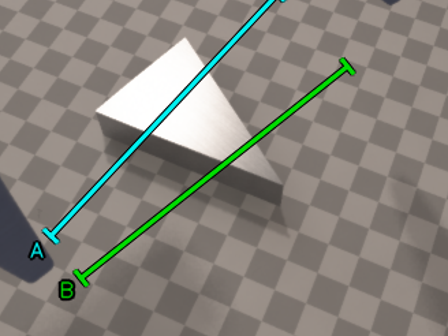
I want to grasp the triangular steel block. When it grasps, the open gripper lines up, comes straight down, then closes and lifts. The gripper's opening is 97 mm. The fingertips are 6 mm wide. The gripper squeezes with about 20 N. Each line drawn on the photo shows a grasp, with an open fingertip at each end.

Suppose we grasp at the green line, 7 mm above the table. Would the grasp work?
Yes.
